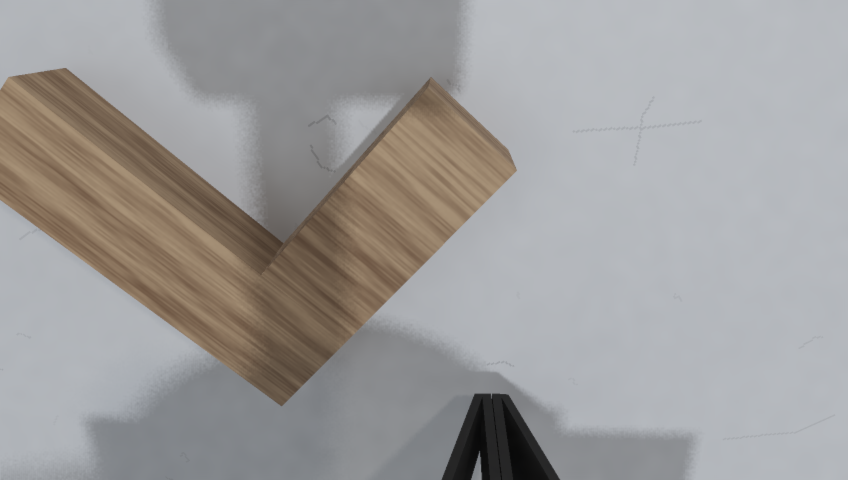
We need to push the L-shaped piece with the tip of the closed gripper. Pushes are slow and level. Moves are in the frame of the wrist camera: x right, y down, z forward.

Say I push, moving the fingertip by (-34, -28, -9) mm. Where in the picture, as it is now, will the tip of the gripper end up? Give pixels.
(316, 288)

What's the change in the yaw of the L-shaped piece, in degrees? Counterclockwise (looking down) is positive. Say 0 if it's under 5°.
0
